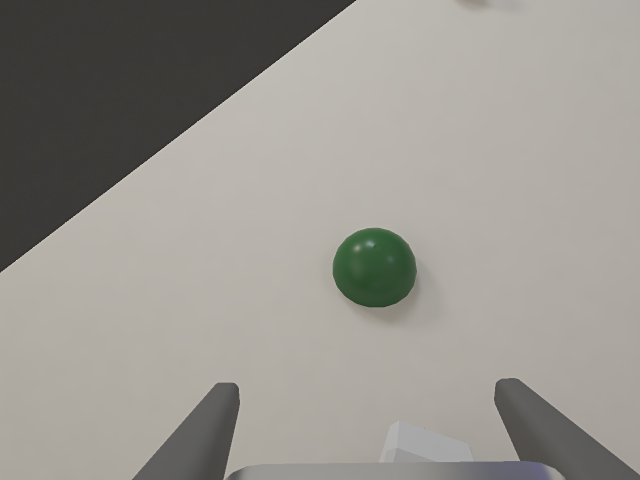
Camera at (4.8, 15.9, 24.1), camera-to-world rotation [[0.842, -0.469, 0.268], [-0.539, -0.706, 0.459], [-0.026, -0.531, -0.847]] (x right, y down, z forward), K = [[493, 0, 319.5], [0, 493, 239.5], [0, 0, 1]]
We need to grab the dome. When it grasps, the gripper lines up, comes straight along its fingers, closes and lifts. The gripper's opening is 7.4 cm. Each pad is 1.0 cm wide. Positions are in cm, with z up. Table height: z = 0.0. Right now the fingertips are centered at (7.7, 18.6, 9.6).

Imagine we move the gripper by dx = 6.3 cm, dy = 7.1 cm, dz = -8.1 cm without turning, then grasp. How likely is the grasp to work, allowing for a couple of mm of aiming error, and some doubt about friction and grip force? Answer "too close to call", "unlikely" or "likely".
too close to call
